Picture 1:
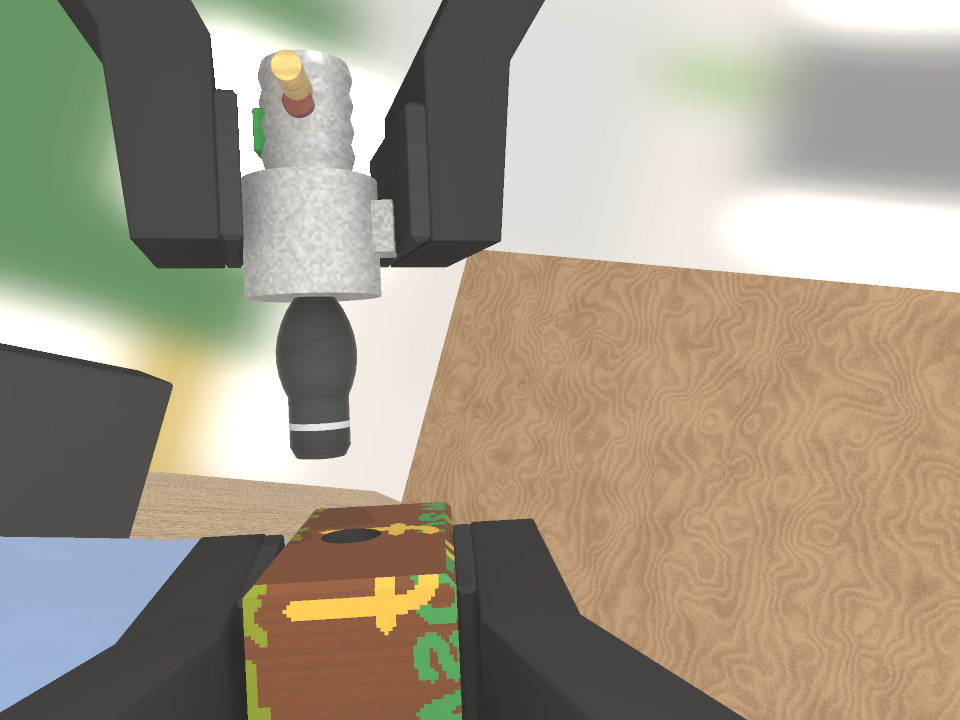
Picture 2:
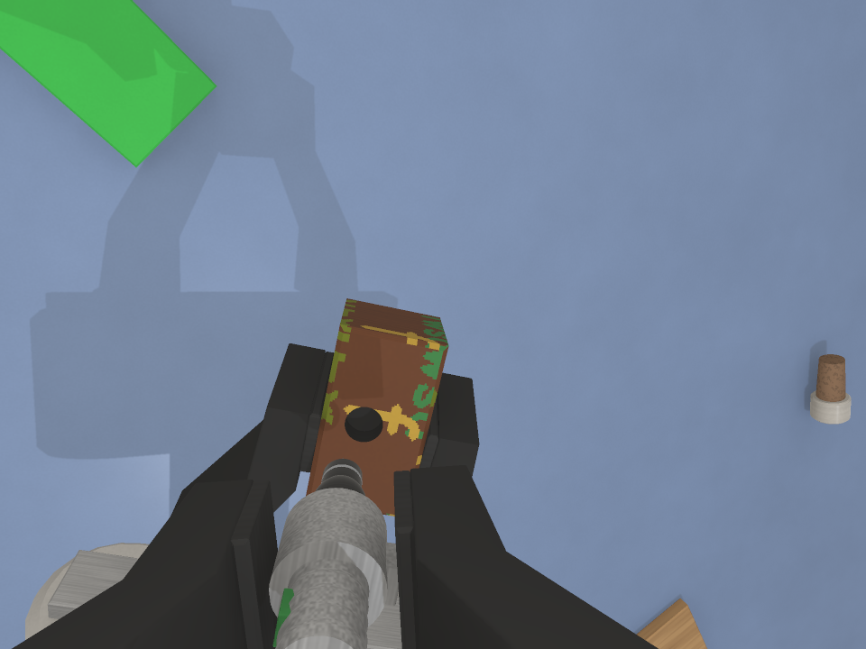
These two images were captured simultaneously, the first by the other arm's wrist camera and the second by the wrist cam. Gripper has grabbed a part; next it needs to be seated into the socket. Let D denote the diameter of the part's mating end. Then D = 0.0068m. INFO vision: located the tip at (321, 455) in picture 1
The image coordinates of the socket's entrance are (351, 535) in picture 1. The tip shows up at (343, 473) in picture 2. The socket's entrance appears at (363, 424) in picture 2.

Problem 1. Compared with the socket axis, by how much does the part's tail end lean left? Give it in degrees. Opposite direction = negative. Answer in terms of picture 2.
0
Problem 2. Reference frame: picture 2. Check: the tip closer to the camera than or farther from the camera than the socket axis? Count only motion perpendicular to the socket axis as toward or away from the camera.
farther
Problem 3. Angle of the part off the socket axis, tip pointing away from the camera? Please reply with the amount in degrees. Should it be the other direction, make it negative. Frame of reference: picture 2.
-1
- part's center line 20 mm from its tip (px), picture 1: (313, 281)
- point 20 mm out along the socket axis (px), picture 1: (343, 372)
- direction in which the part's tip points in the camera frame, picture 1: [0.04, 1.00, 0.02]
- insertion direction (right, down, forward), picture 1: [0.04, 1.00, 0.01]
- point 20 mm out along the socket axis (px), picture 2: (359, 476)
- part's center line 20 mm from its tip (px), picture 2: (334, 540)
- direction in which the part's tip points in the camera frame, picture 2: [-0.08, -0.28, 0.96]
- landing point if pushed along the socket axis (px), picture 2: (346, 446)
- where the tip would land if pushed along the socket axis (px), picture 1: (325, 547)
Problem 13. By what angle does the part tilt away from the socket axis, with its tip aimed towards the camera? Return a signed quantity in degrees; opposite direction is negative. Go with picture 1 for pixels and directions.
-1
